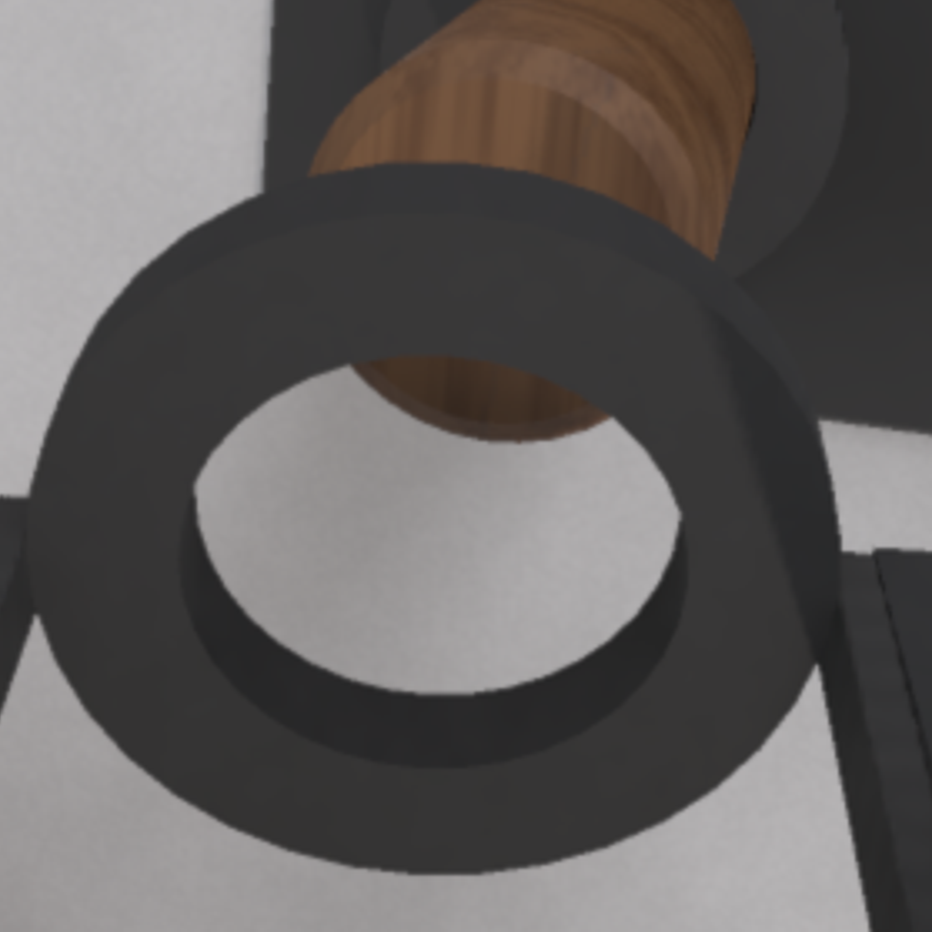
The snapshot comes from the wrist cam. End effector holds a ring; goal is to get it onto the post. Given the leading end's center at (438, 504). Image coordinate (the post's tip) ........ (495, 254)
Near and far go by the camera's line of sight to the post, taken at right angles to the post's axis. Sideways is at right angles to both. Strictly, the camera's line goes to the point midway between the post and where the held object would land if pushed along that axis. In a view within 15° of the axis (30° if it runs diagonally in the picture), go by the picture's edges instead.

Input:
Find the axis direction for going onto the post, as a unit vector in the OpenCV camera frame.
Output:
[0.17, -0.20, 0.97]
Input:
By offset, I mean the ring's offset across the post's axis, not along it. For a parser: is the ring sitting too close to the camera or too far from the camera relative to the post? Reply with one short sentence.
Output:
It is too far from the camera.
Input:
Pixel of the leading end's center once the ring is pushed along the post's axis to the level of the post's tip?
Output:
(486, 412)
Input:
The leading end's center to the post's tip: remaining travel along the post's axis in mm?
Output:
11.8 mm
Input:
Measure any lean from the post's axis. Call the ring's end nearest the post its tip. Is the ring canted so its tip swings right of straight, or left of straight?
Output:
Left
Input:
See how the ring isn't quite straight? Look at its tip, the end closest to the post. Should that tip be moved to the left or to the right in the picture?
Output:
Right
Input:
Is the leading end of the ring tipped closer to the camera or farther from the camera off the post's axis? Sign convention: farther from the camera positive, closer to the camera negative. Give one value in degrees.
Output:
-8
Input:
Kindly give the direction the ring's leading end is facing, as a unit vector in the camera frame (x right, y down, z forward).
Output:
[0.01, -0.43, 0.90]
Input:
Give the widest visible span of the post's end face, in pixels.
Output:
357 px
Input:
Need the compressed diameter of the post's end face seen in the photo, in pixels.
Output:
337 px
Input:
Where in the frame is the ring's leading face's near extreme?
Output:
(631, 204)
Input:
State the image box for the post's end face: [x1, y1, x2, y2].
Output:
[323, 78, 674, 423]
